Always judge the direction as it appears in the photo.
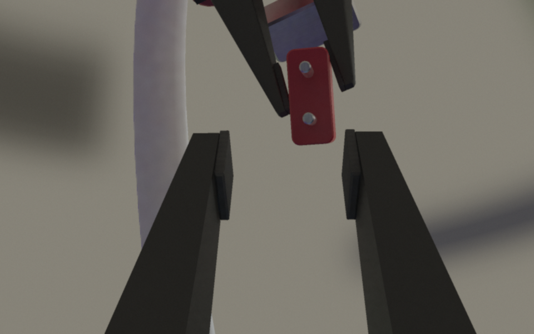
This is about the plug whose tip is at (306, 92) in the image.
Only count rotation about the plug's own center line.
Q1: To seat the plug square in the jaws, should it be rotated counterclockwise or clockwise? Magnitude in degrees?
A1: Counterclockwise, 18.2 degrees
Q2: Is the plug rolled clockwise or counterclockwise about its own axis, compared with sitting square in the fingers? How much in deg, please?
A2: Clockwise, 18.2 degrees
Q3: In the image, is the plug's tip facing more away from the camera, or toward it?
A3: Toward
